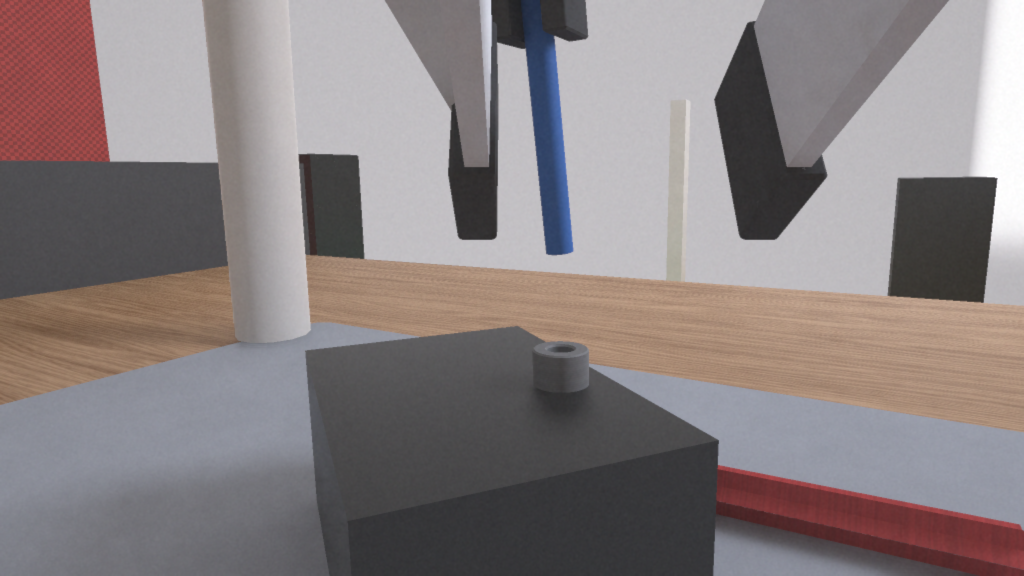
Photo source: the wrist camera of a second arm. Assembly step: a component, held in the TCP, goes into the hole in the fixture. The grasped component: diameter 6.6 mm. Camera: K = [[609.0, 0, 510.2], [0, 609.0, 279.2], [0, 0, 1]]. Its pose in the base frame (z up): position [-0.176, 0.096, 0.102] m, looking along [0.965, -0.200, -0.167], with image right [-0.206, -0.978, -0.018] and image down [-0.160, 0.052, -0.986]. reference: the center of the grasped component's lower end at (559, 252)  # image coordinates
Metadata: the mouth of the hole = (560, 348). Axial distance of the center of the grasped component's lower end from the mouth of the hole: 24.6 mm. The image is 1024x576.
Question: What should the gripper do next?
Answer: Swing the component's top 5.0° right and 5.3° farther from the camera, pivoting on its lower end. Move the component 3.1 mm farther from the camera. Then guide it straight in.
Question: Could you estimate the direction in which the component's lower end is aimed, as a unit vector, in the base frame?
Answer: [0.06, -0.11, -0.99]
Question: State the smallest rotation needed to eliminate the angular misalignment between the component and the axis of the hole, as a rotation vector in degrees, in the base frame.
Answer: [6, 4, 0]
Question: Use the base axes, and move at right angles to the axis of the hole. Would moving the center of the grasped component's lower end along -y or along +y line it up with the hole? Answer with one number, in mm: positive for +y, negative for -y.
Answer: -1.0
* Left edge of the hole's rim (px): (547, 348)
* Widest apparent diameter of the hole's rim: 27 px
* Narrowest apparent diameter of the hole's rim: 7 px
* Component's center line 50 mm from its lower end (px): (538, 28)
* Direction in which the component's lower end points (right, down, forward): [0.11, 0.96, 0.25]
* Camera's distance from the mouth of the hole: 15.4 cm
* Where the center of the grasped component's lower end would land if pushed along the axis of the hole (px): (560, 351)
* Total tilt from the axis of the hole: 7.3°
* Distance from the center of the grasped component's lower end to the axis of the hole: 3.1 mm
